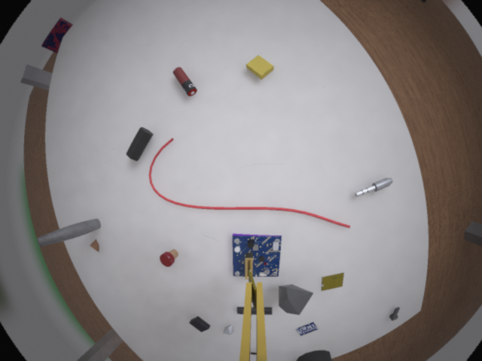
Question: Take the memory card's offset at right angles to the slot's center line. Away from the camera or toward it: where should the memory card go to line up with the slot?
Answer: Away from it
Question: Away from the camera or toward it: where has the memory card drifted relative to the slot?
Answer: Toward it
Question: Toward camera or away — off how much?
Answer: 5.6 mm toward the camera.
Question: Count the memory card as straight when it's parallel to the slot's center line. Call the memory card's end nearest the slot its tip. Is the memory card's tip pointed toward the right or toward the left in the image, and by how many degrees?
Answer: Toward the left, 11°
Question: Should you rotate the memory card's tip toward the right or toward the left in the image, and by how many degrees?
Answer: Toward the right, 11°
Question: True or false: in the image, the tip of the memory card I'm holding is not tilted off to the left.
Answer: False
